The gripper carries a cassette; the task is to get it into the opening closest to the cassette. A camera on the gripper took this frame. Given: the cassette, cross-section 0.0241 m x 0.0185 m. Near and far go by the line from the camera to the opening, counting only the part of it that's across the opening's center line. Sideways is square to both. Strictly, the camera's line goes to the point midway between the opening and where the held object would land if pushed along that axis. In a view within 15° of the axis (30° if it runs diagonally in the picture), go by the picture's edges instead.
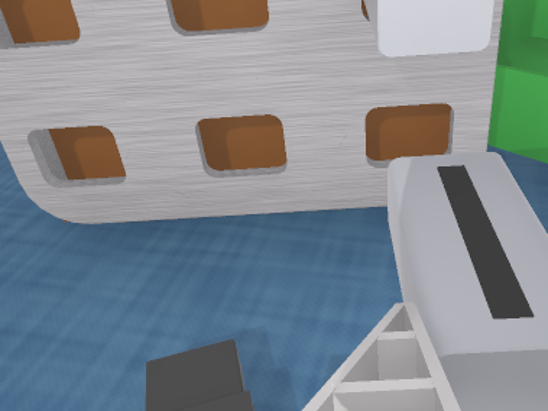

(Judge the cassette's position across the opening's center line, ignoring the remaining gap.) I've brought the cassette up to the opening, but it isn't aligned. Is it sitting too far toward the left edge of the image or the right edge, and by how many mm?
The right edge, 3.7 mm

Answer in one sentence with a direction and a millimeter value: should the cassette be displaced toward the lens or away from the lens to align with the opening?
It should be displaced 10.5 mm away from the lens.

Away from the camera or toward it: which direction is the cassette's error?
Toward the camera.
